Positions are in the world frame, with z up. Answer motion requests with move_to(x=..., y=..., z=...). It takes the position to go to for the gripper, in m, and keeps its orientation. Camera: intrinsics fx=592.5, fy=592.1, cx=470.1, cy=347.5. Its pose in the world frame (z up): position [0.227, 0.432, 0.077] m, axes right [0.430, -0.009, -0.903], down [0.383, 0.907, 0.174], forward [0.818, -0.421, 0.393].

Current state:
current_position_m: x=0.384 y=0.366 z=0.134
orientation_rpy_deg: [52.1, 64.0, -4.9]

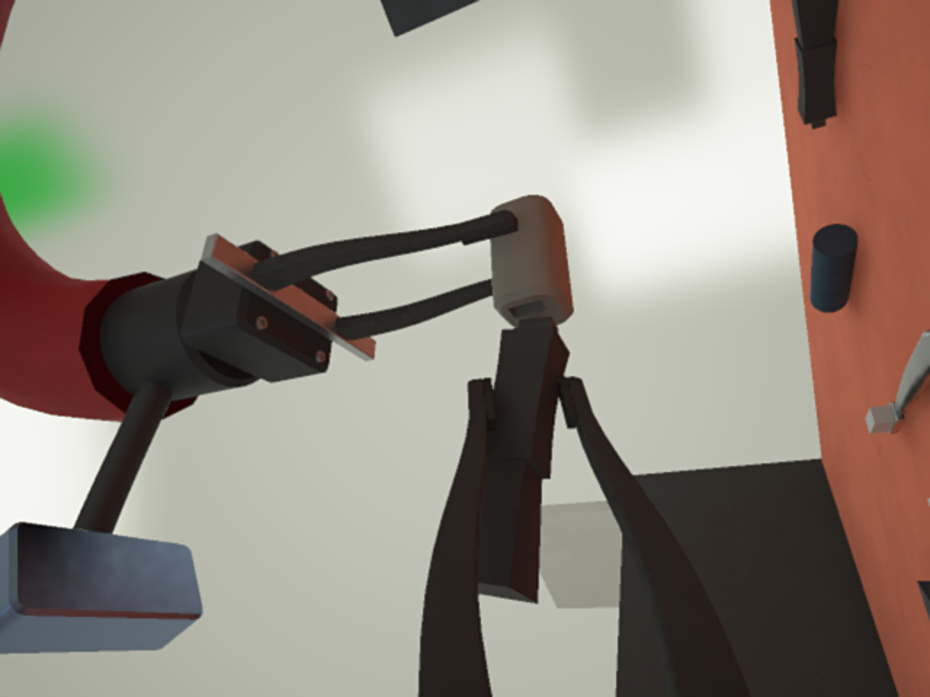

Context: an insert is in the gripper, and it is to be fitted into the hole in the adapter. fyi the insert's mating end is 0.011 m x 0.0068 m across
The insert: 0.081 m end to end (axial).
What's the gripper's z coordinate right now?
0.134 m
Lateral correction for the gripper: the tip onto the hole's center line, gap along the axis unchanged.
move_to(x=0.380, y=0.366, z=0.136)
